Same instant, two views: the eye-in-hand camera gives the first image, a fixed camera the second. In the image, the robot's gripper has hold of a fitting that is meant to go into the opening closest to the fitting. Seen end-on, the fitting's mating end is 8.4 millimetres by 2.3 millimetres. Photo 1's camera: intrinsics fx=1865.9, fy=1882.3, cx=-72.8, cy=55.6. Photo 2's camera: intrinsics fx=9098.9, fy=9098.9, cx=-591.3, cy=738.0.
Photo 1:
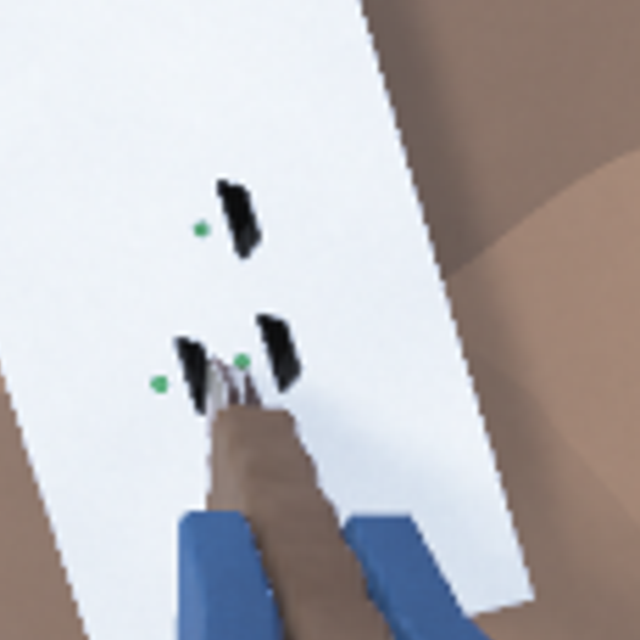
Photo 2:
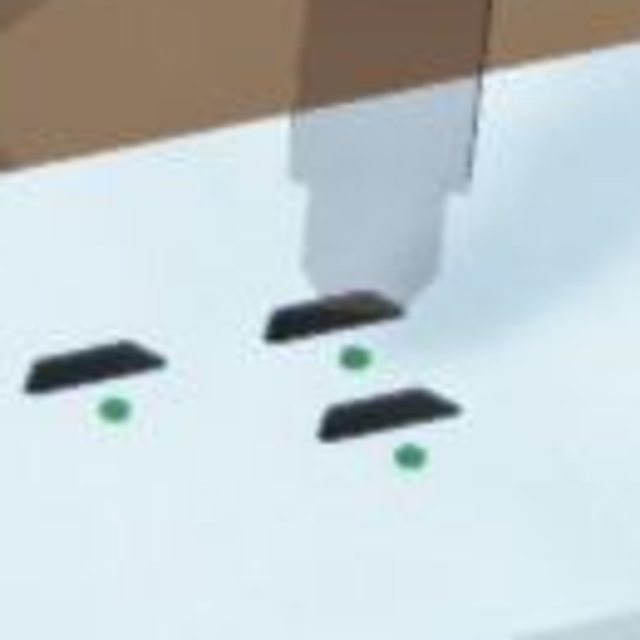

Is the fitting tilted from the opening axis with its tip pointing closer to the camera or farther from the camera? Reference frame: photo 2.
Closer

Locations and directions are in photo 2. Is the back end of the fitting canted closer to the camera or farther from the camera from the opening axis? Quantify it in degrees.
Farther, 5°

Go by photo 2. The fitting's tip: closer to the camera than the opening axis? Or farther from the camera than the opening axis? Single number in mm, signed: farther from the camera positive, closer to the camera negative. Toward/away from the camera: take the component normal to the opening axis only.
1.2

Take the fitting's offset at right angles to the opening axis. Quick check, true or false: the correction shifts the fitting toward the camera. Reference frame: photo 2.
True

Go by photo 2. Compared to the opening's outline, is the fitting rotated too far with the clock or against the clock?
with

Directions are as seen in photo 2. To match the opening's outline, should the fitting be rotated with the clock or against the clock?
against
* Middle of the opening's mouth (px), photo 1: (198, 373)
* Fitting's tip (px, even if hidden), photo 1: (214, 381)
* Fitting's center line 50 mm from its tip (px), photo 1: (294, 602)
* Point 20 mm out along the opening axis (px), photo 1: (205, 435)
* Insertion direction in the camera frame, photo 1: [0.11, -0.15, 0.98]
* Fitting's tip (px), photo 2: (364, 306)
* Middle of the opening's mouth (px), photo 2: (383, 412)
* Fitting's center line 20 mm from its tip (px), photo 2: (393, 33)
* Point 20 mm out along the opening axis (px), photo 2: (403, 161)
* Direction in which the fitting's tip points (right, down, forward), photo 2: [-0.02, 0.78, 0.63]
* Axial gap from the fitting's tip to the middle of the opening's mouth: 7.4 mm
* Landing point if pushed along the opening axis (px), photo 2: (357, 397)
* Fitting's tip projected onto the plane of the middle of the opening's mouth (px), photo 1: (211, 360)
